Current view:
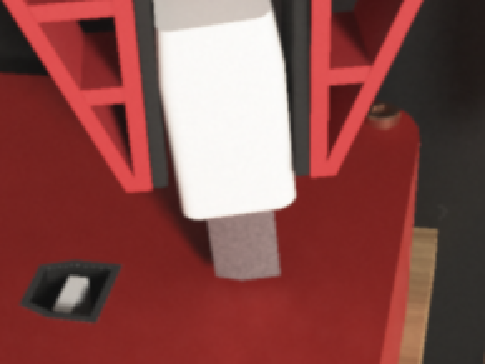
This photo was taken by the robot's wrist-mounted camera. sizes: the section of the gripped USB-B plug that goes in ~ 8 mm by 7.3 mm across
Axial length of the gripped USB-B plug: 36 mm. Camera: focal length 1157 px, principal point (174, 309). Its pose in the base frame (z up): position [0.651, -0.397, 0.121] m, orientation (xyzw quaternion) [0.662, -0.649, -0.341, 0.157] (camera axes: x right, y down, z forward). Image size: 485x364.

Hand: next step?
Swing the gripped USB-B plug's rear end 4° right and 7° away from the camera, pivoting on its leading end. Roll it 16° clockwise, as seen from its rear end. Move the gripped USB-B plug 21 mm left and 1 mm towards the camera. Then push it straight in.

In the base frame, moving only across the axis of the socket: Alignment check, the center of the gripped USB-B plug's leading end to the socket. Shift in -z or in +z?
+z

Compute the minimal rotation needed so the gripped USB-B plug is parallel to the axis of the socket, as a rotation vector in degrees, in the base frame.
[0, 8, -2]

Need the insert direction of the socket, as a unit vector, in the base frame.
[-1.00, 0.00, 0.00]

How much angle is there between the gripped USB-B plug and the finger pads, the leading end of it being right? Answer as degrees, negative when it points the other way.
+4

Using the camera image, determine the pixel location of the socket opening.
(69, 289)

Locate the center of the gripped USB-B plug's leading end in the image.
(245, 255)

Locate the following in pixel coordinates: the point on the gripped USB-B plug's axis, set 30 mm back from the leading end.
(217, 45)

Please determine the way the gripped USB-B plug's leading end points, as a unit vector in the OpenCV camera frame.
[0.14, 0.65, 0.74]

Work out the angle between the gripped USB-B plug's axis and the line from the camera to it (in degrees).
44°

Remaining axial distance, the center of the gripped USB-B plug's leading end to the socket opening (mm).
2 mm

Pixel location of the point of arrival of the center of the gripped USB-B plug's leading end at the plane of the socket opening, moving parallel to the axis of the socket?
(246, 266)

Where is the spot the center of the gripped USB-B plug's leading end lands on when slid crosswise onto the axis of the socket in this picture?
(67, 278)
